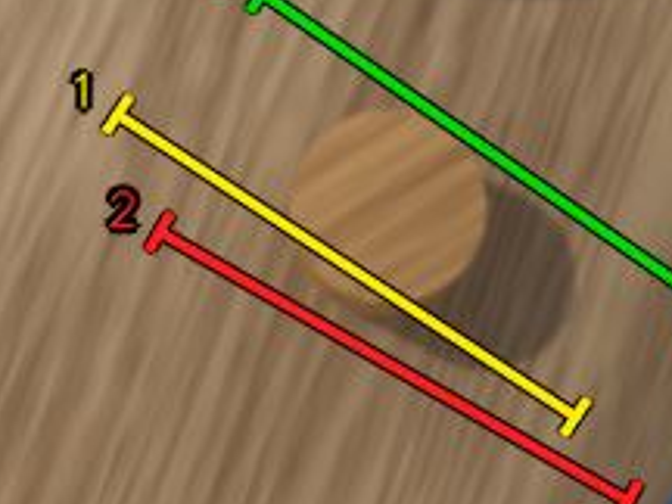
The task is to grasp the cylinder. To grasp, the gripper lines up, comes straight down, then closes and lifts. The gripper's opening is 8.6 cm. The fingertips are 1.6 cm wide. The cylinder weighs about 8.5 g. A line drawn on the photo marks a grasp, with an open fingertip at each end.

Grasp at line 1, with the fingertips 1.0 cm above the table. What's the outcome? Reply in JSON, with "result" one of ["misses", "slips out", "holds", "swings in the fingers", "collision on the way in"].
{"result": "holds"}
